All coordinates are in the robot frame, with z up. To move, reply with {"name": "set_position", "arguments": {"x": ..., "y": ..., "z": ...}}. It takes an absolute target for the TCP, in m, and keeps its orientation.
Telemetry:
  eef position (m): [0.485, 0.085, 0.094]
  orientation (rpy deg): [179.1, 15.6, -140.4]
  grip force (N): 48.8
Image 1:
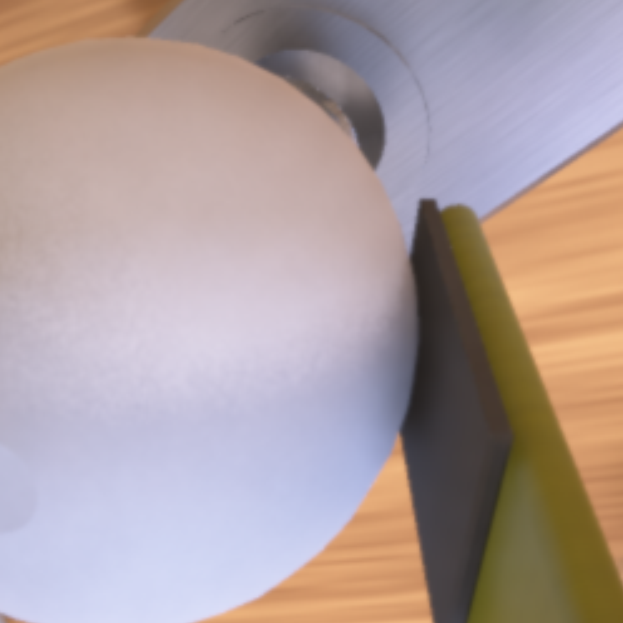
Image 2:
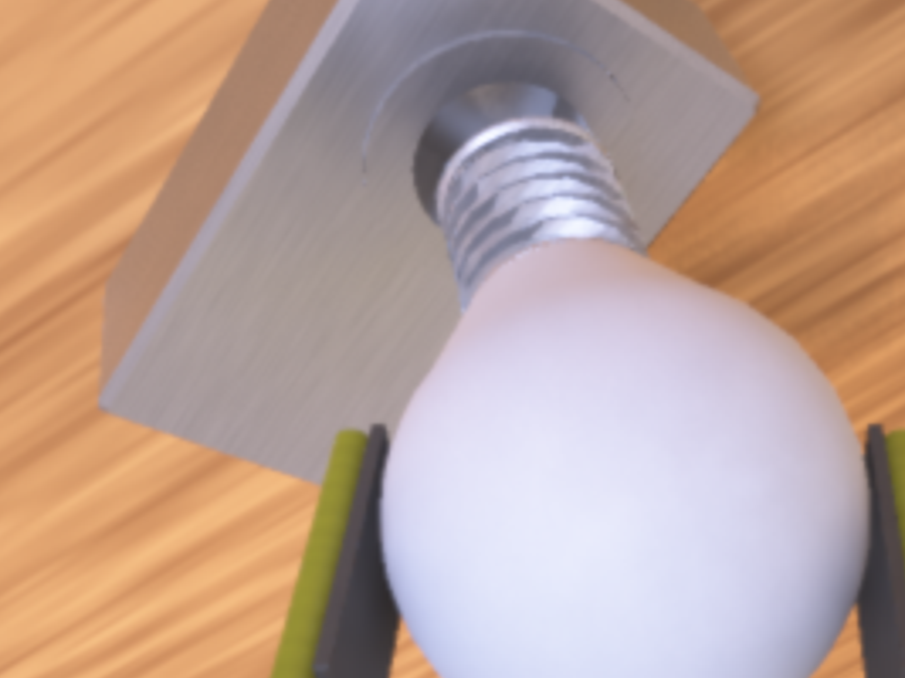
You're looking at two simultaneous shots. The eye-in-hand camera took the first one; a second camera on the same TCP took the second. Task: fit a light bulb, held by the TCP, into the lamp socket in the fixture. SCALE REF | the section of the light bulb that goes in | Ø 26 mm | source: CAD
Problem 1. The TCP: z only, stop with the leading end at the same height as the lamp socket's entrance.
{"name": "set_position", "arguments": {"x": 0.485, "y": 0.085, "z": 0.086}}
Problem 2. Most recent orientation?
[179.1, 15.6, -140.4]
